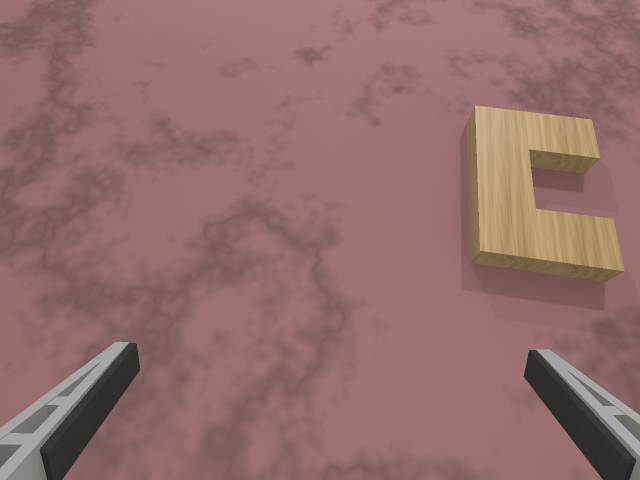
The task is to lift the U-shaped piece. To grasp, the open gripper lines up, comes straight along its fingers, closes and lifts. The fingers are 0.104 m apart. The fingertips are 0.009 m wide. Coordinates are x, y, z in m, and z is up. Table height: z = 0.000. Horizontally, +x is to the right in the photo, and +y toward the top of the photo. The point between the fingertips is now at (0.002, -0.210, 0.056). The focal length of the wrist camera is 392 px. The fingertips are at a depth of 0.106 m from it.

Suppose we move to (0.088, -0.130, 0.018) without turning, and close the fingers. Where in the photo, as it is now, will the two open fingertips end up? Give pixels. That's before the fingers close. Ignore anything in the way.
(401, 190) and (632, 194)

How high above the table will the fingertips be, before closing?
0.018 m

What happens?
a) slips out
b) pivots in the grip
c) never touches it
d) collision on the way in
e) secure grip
c

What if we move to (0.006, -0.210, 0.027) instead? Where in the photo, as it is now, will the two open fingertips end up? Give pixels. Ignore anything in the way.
(183, 372) and (495, 378)
